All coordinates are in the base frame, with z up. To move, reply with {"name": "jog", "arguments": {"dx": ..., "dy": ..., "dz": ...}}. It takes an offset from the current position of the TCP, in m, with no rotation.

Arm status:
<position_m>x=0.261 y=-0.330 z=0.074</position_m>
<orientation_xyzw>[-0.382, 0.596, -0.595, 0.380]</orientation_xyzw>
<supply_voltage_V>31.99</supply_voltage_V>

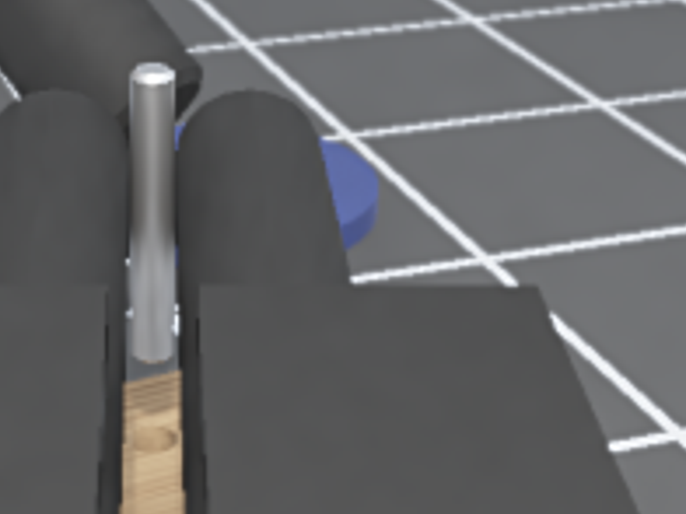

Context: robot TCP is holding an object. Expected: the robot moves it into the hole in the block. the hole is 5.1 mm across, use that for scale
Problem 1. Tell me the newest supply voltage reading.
31.99 V
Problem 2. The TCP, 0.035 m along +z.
{"name": "jog", "arguments": {"dx": 0.000, "dy": 0.000, "dz": 0.035}}
